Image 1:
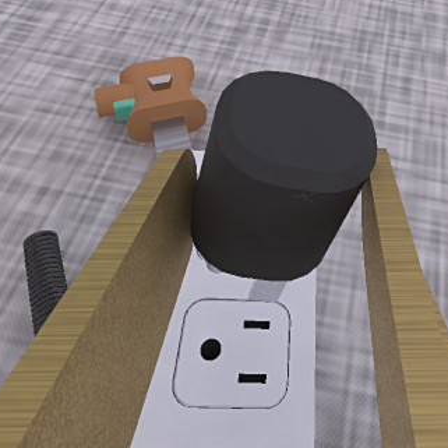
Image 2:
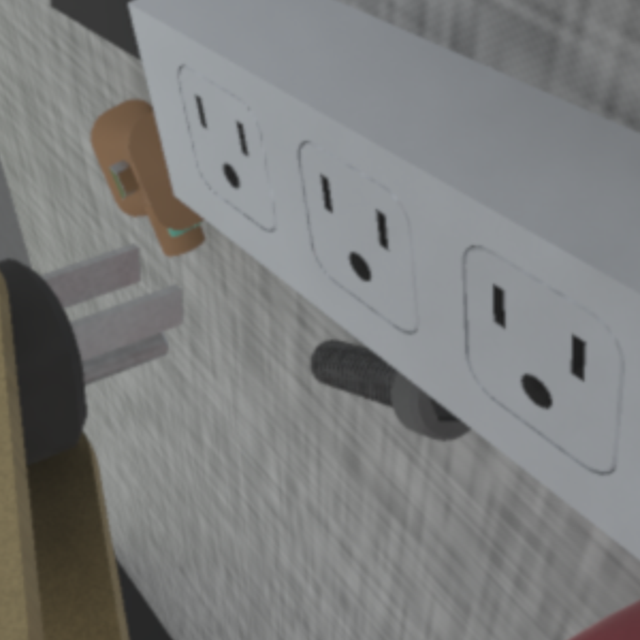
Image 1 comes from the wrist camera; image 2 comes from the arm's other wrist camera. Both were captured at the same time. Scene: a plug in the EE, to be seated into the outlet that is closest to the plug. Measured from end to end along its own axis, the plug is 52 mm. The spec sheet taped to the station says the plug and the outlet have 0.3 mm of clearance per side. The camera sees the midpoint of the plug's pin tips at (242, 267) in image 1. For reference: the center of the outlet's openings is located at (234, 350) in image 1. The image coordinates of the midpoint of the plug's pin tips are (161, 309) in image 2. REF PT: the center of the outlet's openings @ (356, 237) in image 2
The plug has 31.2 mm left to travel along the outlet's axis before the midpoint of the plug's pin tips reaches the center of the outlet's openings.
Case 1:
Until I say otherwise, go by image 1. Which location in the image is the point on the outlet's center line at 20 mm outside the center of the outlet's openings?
(234, 316)
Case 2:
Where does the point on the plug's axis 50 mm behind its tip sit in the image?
(298, 125)
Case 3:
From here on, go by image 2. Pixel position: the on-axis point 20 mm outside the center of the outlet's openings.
(247, 300)
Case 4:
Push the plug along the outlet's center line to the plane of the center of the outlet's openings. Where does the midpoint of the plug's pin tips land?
(330, 214)
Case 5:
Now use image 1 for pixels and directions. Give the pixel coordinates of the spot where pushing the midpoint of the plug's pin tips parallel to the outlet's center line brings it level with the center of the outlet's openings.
(241, 325)
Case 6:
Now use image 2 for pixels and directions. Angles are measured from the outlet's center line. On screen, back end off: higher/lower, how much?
Higher, 9°
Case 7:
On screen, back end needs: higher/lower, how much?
Lower, 9°
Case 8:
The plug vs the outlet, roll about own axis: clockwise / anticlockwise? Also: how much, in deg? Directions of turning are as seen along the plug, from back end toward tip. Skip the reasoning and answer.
0°
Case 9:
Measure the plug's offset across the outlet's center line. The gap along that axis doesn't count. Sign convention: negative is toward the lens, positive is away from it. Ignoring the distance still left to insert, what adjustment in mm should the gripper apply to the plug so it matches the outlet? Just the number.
-4
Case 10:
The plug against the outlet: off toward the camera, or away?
away
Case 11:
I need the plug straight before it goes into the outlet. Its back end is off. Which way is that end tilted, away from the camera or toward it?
Toward the camera.
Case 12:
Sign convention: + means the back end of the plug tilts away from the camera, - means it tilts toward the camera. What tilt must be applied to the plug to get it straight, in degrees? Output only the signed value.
+6
